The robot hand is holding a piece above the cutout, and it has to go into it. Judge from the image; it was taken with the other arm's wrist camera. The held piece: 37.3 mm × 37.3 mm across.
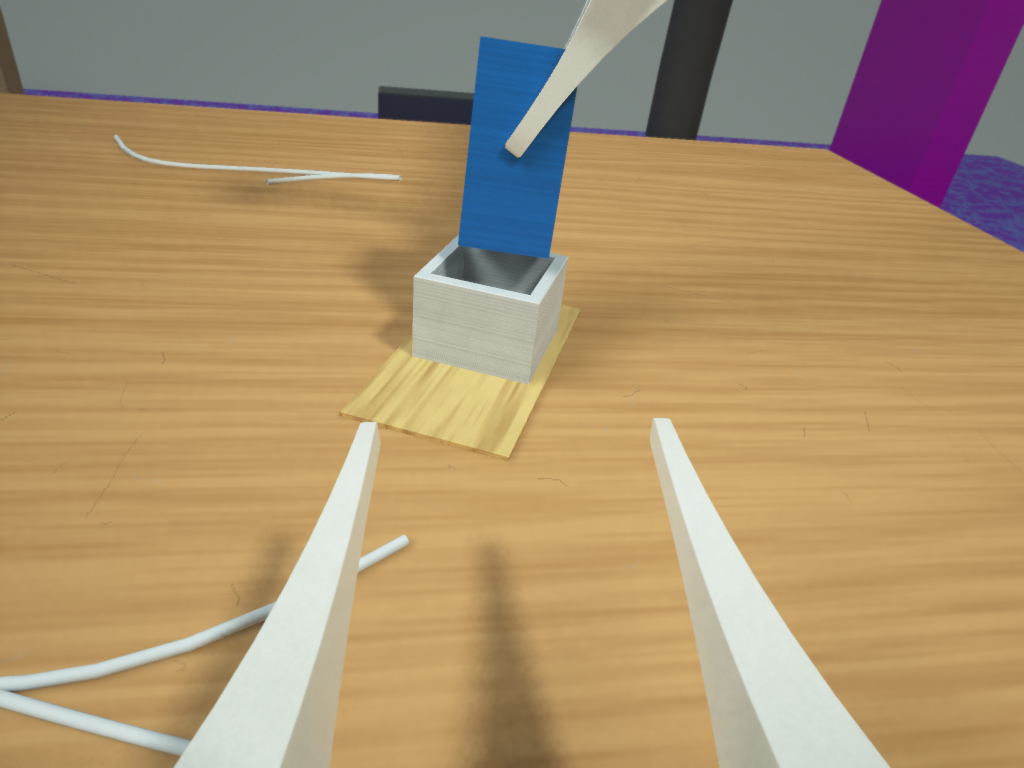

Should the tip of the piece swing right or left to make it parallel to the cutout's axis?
right

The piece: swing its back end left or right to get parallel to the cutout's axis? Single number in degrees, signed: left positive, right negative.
2

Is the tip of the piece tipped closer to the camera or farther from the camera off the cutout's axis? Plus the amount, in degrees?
closer, 9 degrees

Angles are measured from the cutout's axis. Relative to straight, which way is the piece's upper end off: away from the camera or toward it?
Its upper end is off away from the camera.

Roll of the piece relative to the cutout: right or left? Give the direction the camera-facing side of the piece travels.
right

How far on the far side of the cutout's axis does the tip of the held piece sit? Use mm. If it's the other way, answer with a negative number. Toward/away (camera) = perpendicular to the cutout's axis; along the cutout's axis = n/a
12

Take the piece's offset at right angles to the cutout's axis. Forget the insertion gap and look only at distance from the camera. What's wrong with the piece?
Too far from the camera.

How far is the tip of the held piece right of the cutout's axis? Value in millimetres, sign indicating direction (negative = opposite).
3

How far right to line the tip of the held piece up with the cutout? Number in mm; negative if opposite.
-3

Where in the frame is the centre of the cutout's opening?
(495, 265)

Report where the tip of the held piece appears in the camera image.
(505, 242)

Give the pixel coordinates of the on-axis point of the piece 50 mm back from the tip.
(522, 118)

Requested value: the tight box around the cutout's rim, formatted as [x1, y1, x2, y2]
[430, 239, 555, 295]

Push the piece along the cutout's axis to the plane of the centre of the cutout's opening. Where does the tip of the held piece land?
(503, 254)

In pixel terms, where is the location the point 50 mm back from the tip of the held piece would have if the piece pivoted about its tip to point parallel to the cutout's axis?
(517, 120)
